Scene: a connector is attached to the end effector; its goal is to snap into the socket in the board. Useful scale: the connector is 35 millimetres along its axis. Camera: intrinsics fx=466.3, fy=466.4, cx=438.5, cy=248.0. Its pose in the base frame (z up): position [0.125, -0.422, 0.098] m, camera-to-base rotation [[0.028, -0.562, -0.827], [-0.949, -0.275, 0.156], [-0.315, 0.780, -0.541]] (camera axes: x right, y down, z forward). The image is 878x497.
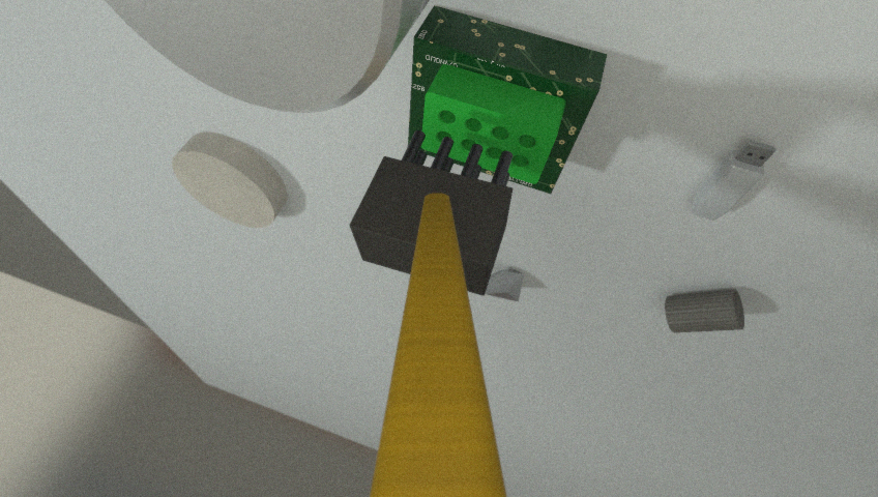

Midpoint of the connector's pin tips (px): (462, 154)
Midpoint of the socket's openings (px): (484, 140)
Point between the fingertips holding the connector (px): (437, 225)
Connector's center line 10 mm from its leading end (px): (451, 182)
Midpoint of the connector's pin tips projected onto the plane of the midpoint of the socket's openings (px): (475, 124)

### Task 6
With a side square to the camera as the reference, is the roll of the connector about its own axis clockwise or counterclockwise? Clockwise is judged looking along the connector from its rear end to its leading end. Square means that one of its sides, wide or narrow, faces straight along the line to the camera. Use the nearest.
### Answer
Counterclockwise

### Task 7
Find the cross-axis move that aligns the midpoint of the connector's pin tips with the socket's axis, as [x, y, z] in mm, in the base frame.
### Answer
[-5.2, -3.1, 0.0]

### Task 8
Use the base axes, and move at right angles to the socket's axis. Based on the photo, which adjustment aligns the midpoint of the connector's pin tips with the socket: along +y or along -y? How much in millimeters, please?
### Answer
-y, 3.1 mm

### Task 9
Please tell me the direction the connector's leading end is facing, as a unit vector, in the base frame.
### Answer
[0.10, 0.00, -0.99]

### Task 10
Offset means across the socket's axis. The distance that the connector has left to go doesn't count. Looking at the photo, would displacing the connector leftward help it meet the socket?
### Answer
No

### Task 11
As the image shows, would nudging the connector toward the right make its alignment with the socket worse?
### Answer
No

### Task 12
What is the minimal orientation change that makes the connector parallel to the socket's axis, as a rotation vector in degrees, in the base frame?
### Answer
[0, 6, 0]

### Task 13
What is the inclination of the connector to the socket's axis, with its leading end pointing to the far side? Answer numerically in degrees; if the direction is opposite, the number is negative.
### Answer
-5.9

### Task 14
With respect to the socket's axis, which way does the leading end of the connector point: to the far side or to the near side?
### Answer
Near side

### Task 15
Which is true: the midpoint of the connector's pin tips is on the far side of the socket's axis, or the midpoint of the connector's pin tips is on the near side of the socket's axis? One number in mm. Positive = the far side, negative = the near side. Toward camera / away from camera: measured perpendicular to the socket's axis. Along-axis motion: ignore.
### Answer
-4.4

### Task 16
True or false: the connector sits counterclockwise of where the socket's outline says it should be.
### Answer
True.

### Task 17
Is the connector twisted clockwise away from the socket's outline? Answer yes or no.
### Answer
No
